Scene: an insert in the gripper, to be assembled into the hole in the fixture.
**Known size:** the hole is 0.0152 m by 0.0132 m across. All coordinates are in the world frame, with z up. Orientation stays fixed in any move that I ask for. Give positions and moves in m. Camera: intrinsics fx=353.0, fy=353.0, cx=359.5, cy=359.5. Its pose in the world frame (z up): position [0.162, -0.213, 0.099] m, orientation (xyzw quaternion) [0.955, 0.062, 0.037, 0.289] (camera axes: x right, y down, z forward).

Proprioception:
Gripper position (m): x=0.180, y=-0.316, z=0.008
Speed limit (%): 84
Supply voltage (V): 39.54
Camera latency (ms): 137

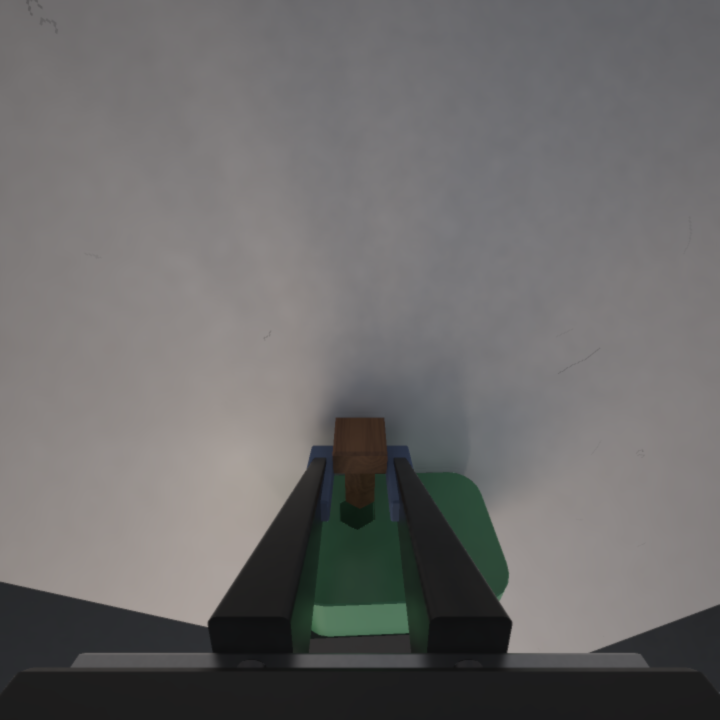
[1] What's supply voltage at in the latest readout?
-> 39.54 V
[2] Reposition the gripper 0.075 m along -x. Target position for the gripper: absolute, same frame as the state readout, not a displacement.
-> x=0.105, y=-0.316, z=0.008
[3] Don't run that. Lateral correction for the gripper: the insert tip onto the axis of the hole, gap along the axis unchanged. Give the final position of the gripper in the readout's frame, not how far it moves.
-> x=0.179, y=-0.316, z=0.015
